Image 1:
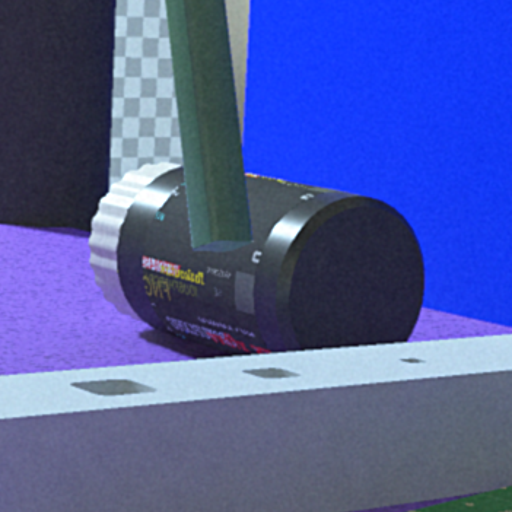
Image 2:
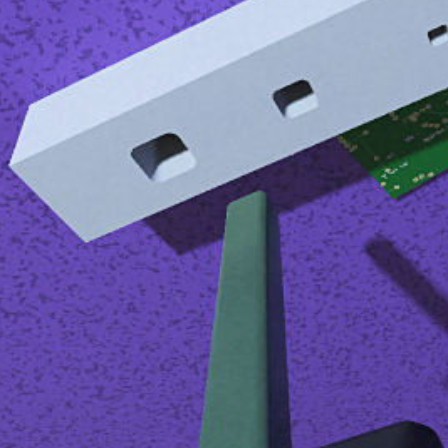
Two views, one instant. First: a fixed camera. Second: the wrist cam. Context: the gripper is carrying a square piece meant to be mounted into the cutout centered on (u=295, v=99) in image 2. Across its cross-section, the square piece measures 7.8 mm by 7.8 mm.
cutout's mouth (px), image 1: x=271, y=373
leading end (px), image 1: x=222, y=246
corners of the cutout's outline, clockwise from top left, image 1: x=237, y=370, x=276, y=367, x=305, y=375, x=266, y=379
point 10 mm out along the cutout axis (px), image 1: x=274, y=313
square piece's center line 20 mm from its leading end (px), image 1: x=209, y=123
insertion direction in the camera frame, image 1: [-0.06, 0.98, 0.18]
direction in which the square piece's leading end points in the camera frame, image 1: [0.12, 0.99, -0.12]
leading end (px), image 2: x=253, y=214
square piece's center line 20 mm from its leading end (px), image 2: x=251, y=276
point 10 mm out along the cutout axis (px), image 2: x=303, y=130
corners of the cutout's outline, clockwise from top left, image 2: x=269, y=93, x=305, y=77, x=321, y=105, x=285, y=120
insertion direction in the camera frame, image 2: [-0.09, -0.55, 0.83]
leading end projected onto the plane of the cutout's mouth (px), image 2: x=243, y=136
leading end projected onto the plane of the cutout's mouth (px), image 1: x=216, y=382
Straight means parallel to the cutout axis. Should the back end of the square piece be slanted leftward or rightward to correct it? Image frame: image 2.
It should be slanted rightward.
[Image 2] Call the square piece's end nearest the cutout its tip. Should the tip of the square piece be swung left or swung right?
It should be swung left.
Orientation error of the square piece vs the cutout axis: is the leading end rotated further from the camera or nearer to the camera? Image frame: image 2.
further
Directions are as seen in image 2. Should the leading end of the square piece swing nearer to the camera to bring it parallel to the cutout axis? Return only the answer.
yes
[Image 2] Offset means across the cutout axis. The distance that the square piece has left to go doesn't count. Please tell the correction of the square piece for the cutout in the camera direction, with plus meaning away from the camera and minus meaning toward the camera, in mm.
-7.1 mm
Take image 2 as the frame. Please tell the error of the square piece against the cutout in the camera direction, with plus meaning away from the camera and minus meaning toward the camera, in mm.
+7.1 mm
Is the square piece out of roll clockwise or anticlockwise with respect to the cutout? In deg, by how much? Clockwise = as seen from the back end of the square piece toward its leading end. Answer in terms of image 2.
1° clockwise
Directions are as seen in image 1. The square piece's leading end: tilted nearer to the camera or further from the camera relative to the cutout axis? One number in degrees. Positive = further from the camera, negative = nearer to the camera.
-18
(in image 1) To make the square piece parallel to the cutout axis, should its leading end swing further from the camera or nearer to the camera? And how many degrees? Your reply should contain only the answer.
18° further
